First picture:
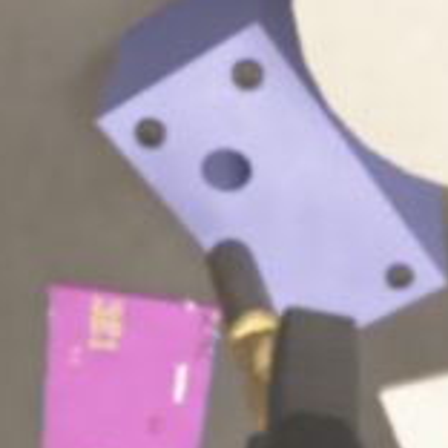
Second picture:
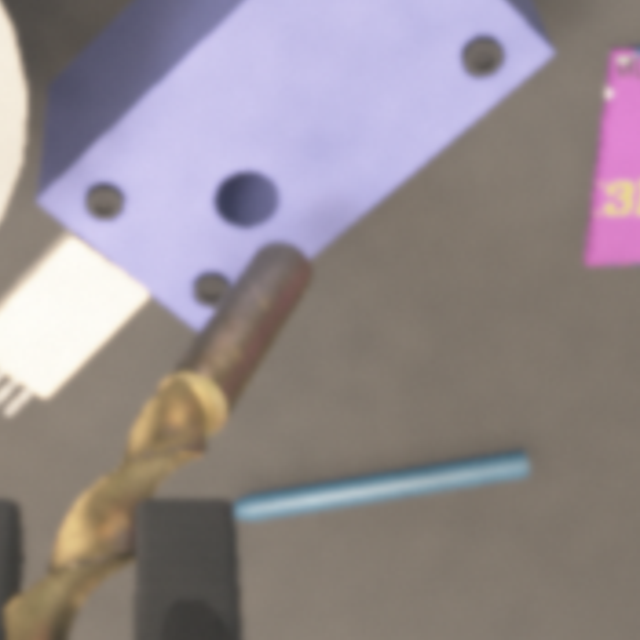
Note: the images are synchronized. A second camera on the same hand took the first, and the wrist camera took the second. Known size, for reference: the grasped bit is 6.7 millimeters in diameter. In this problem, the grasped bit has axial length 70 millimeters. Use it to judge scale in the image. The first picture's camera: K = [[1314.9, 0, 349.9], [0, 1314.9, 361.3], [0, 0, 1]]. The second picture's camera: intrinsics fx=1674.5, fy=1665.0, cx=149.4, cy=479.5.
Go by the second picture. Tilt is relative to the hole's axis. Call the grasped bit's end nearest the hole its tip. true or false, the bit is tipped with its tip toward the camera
false
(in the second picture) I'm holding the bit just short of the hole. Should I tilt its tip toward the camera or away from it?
Toward the camera.
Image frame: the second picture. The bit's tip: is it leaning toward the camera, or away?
away
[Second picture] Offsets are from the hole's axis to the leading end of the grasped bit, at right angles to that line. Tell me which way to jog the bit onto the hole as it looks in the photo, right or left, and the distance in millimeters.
Left, 3.2 millimeters
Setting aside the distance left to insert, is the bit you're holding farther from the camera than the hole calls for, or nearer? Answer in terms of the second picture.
Nearer
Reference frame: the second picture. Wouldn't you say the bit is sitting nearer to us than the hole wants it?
Yes
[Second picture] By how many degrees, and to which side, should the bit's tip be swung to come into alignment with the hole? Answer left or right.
18.2 degrees, left
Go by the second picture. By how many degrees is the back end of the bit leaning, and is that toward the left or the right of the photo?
18.2°, toward the left.
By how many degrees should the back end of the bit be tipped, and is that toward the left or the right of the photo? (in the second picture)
18.2°, toward the right.
